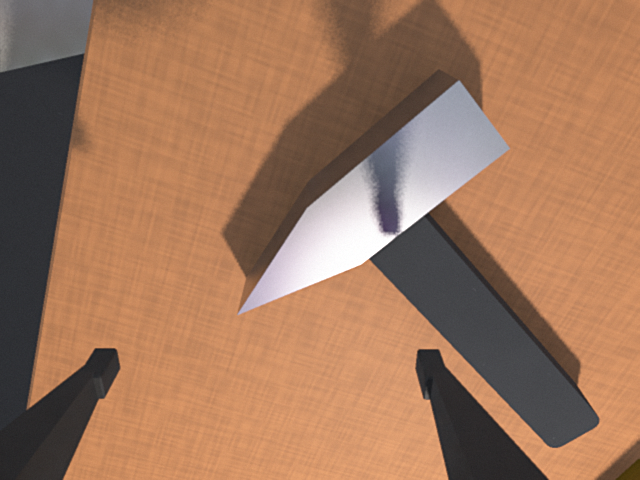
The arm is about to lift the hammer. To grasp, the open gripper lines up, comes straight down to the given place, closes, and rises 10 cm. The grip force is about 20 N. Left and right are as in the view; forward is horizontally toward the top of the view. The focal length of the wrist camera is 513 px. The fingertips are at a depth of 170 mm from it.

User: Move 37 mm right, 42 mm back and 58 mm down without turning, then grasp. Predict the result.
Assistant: A finger hits the hammer on the way in.
